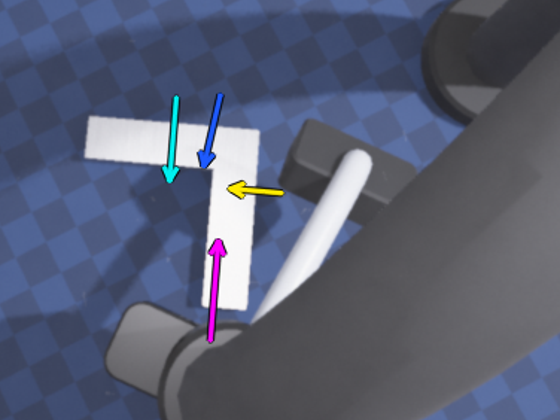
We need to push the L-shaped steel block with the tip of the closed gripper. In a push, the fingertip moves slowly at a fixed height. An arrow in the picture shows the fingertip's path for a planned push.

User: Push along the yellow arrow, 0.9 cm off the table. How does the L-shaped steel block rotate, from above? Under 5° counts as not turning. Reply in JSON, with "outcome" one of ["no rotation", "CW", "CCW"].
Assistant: {"outcome": "no rotation"}
